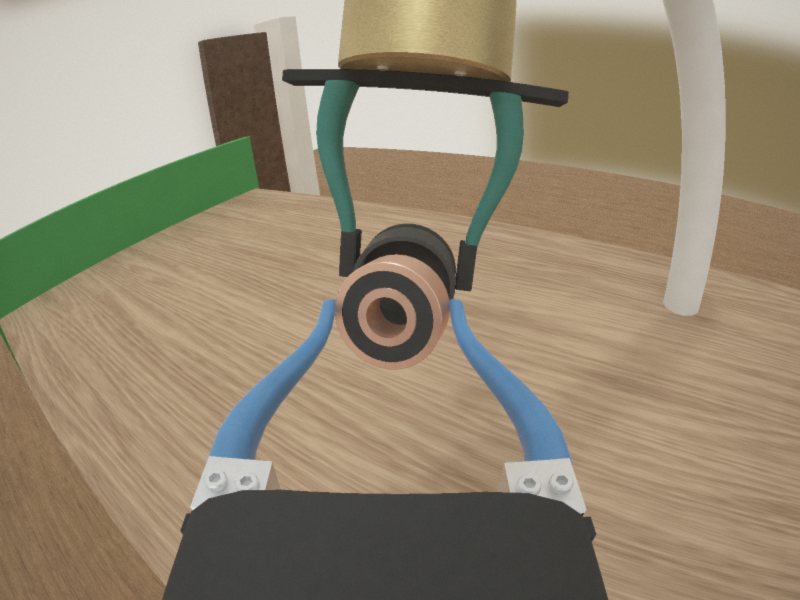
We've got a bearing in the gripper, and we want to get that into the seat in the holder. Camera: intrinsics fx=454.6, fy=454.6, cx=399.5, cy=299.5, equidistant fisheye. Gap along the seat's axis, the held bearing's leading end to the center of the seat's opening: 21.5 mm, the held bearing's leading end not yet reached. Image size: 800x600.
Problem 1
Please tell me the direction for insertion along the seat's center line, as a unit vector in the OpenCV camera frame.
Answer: [0.13, -0.37, 0.92]

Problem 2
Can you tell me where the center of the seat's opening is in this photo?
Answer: [402, 286]

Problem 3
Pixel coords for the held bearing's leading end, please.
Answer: [398, 306]

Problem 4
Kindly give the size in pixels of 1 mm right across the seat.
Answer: 2.1

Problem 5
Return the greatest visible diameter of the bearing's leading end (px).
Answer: 103 px

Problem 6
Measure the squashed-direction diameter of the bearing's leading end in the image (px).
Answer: 95 px

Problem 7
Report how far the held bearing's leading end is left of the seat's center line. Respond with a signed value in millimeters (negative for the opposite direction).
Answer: -1

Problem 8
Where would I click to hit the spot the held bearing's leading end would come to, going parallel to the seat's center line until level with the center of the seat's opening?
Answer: [404, 288]

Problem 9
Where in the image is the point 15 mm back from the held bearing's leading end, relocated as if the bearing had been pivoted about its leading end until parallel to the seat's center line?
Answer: [393, 320]

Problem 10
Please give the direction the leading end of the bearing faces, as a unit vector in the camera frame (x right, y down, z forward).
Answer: [0.28, -0.26, 0.92]

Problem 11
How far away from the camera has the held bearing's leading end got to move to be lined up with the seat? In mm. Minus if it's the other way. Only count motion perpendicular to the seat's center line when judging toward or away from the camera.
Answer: 0

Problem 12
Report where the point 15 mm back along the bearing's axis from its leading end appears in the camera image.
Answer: [387, 316]
